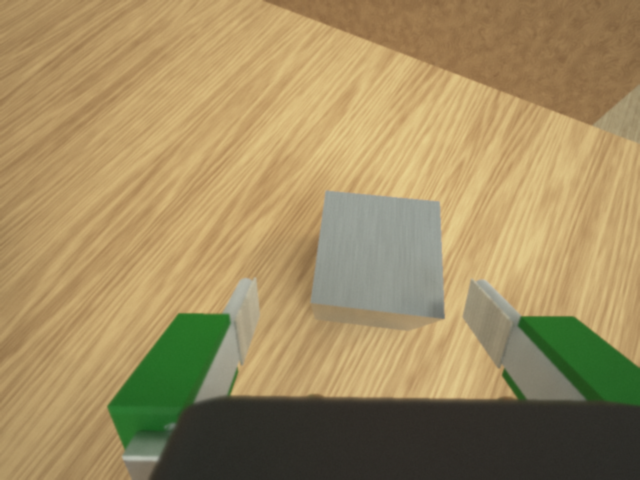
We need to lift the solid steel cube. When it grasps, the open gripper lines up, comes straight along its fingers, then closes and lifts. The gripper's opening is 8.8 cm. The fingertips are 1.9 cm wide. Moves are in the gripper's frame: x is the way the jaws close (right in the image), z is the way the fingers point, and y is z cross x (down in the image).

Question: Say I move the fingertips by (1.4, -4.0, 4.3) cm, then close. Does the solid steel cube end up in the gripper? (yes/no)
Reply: no

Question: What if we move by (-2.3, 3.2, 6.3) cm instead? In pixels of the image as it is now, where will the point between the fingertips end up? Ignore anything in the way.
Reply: (314, 284)

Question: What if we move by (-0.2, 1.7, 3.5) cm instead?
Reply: (349, 287)
